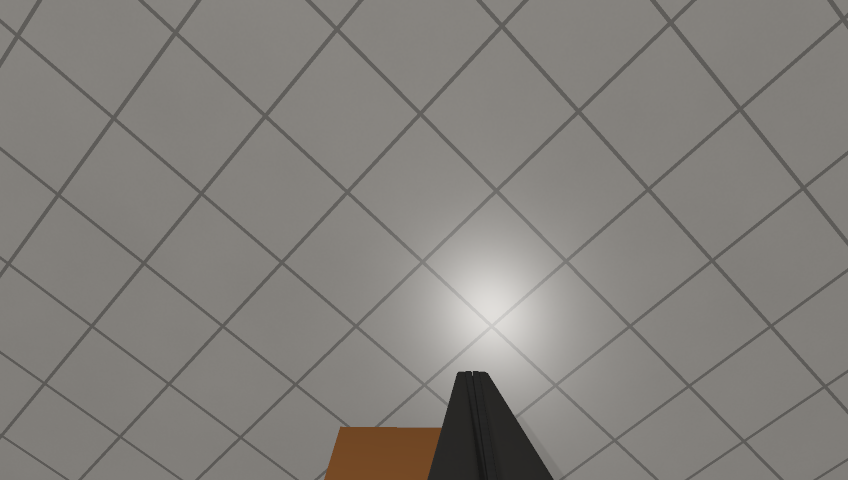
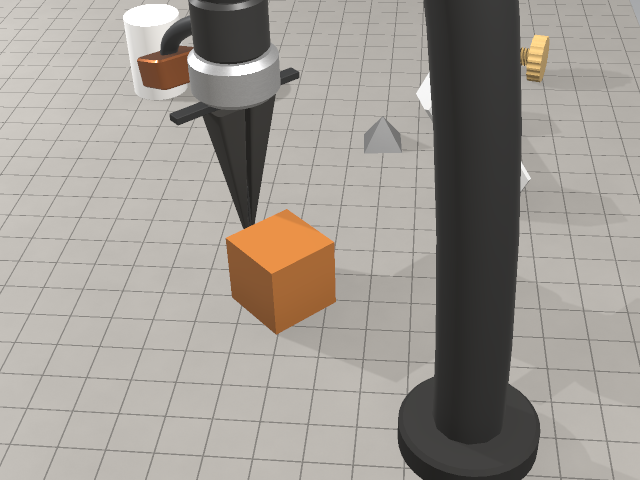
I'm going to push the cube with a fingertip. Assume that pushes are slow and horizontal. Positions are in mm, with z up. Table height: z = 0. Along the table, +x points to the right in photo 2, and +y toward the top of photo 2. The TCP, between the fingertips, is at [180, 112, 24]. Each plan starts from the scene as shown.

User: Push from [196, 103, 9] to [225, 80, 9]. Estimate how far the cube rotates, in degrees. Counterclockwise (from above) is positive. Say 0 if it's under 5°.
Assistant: -25

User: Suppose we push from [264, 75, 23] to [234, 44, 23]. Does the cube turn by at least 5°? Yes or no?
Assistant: Yes

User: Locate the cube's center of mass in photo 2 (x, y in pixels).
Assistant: [281, 270]

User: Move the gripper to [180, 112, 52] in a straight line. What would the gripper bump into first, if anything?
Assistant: Nothing

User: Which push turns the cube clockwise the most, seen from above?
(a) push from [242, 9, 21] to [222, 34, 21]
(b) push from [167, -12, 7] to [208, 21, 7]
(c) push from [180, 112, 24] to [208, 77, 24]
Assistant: (c)

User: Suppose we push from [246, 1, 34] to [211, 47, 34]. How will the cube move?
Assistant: It slides along with almost no turn.

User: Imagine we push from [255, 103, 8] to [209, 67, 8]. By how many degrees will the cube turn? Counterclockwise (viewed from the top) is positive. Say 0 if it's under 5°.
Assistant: 17

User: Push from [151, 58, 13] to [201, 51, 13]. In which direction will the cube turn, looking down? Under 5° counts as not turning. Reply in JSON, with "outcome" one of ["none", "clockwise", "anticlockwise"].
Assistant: {"outcome": "none"}

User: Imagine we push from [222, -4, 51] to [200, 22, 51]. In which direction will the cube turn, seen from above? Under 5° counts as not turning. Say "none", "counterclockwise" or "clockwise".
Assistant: clockwise

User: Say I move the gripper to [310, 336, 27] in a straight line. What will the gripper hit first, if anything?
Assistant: Nothing

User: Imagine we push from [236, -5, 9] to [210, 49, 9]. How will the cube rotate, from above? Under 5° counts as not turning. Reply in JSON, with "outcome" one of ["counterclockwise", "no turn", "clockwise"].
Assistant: {"outcome": "no turn"}

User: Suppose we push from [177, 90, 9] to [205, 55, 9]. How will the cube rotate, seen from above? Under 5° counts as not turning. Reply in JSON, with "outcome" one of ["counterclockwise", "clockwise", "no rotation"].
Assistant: {"outcome": "no rotation"}

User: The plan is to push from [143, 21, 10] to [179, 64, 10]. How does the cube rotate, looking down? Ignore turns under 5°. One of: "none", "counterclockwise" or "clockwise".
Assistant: clockwise

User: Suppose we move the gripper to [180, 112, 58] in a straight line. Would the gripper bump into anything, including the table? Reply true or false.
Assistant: false
